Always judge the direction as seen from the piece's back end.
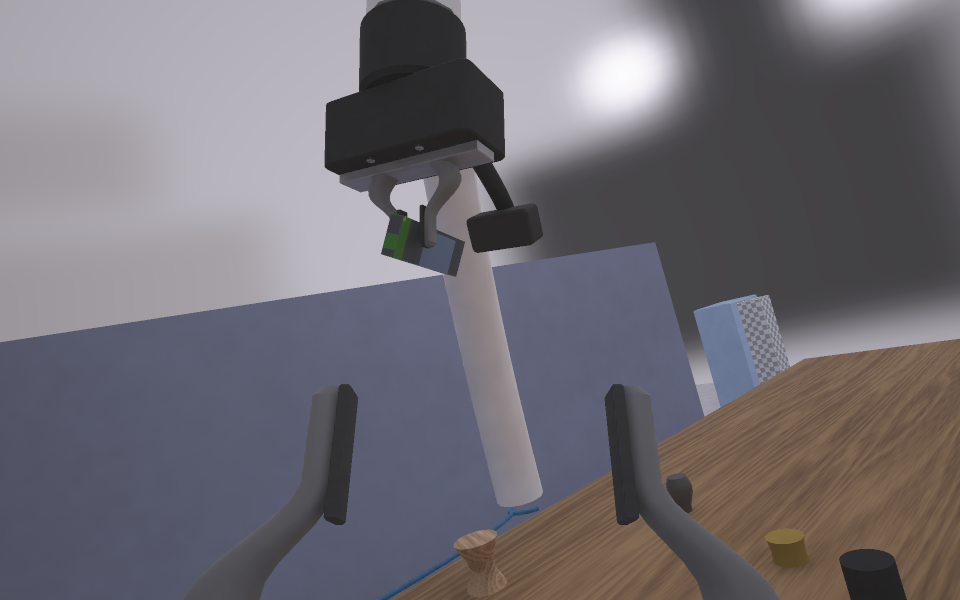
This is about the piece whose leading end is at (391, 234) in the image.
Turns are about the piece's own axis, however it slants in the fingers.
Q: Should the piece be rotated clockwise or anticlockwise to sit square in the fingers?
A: Clockwise

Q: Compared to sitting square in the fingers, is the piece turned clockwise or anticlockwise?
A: Anticlockwise
